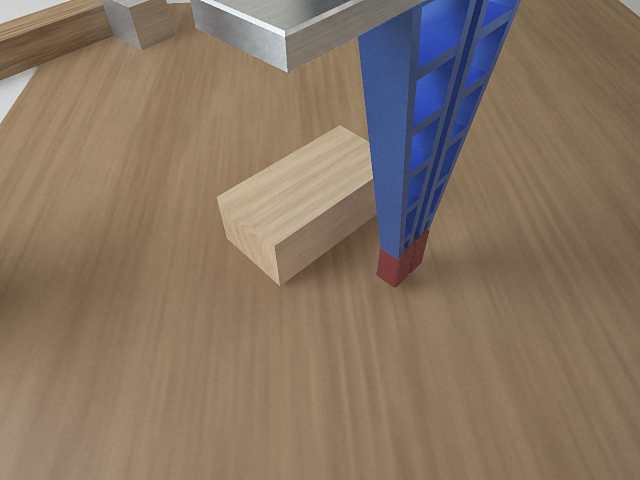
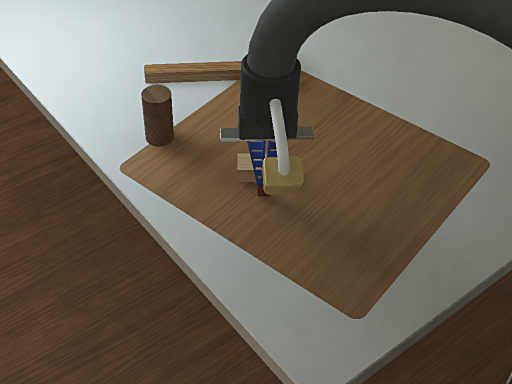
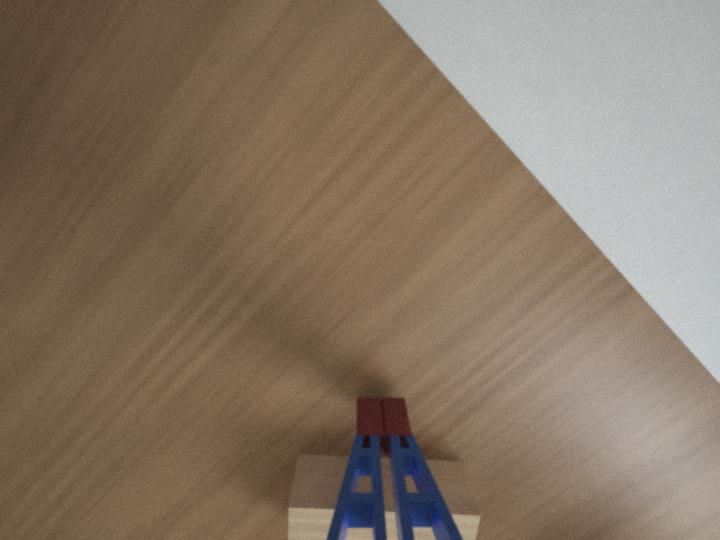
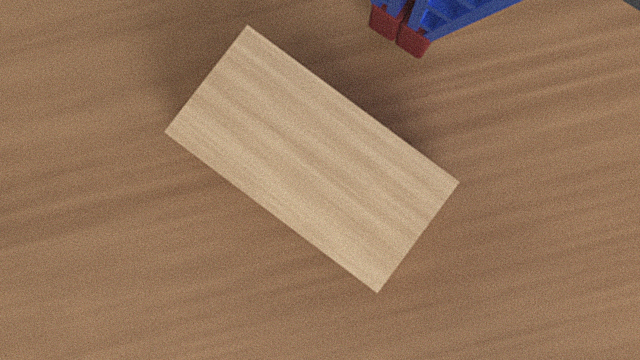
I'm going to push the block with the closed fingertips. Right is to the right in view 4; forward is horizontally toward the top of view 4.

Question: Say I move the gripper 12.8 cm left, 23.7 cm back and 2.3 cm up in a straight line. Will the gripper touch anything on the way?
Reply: Yes
